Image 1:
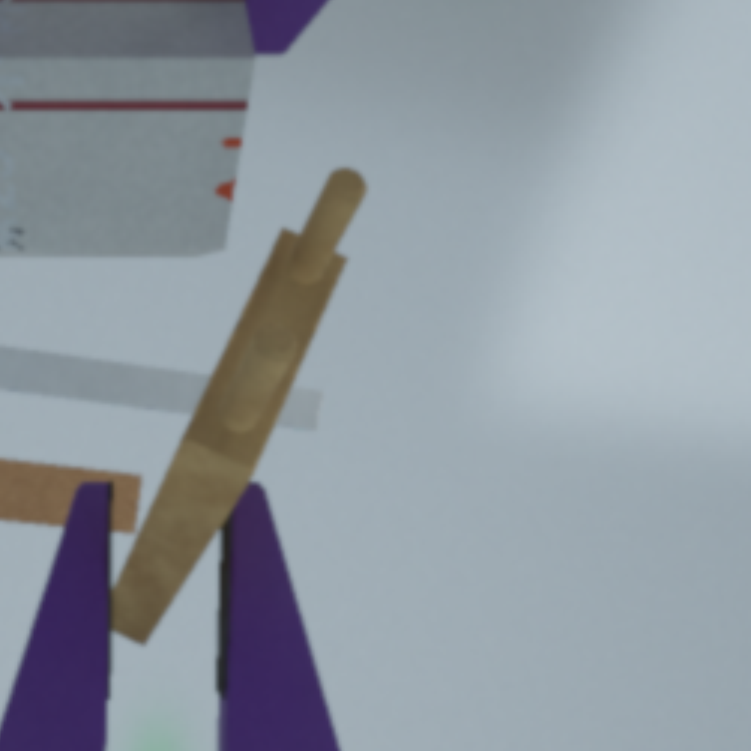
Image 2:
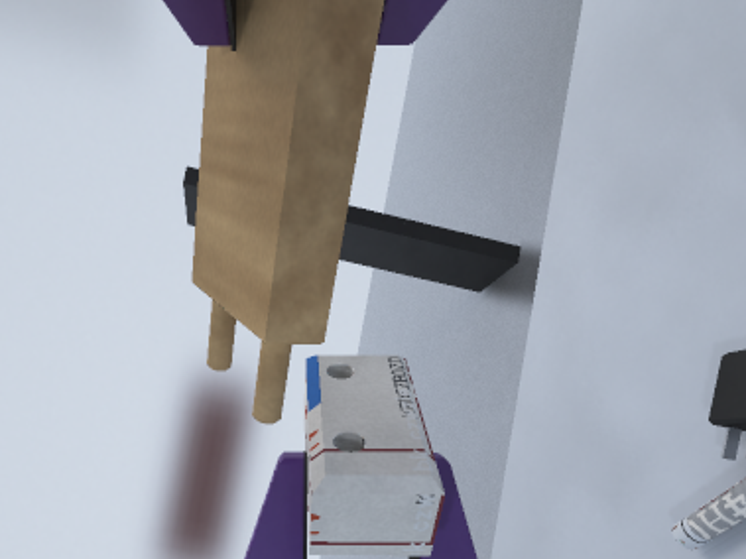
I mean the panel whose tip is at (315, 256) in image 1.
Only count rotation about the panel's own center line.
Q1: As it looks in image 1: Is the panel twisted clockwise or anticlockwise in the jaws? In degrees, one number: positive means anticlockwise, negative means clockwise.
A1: -24.2

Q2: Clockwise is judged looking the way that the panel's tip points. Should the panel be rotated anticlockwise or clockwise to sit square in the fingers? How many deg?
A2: clockwise, 24.2°

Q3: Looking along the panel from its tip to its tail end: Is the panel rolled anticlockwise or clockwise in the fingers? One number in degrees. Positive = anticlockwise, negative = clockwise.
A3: -24.2

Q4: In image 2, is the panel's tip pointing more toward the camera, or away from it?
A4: away
